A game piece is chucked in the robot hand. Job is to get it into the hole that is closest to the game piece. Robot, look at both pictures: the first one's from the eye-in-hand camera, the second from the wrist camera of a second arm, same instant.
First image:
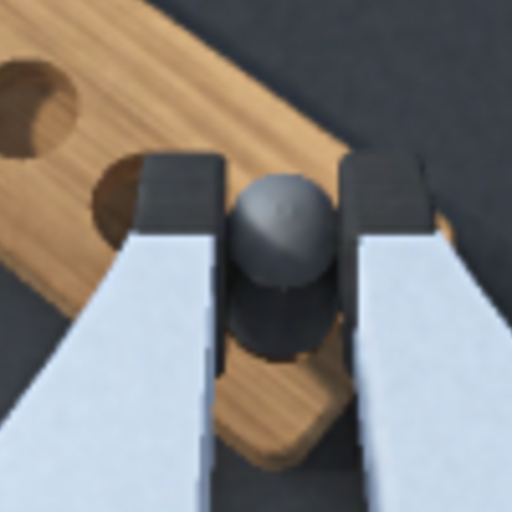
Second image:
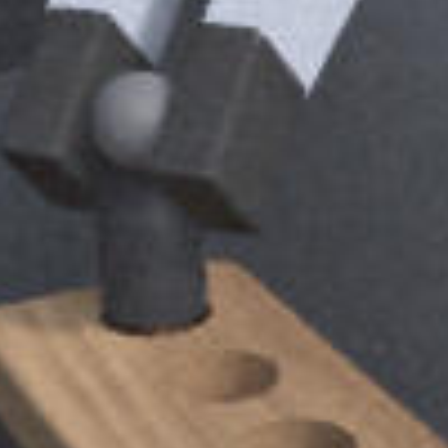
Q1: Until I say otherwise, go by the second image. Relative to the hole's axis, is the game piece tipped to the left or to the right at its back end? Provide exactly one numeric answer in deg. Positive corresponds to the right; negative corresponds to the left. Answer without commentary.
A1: 0
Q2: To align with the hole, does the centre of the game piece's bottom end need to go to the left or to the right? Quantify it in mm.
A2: 0 mm
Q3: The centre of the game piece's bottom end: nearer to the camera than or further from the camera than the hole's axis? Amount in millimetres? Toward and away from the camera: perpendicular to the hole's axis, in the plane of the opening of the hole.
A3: 0 mm
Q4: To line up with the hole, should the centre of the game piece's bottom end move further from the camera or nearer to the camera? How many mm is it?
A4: 0 mm
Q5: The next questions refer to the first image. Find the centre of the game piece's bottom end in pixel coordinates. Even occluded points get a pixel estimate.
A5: (281, 304)
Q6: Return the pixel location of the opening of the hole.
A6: (281, 306)
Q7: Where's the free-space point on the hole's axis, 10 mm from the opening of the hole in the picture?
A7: (282, 278)
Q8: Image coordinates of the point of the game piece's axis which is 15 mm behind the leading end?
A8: (282, 260)
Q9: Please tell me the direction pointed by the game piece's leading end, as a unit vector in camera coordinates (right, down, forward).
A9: [0.00, 0.43, 0.91]
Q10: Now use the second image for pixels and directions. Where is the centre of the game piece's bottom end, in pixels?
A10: (155, 307)
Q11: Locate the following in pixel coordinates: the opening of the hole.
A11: (156, 312)
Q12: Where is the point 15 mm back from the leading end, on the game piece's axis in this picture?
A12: (145, 192)
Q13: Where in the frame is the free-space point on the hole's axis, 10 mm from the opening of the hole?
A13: (149, 236)
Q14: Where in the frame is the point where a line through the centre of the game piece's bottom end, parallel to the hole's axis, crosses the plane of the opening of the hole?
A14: (156, 313)
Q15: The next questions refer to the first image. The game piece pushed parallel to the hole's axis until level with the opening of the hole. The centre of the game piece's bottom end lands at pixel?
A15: (281, 306)
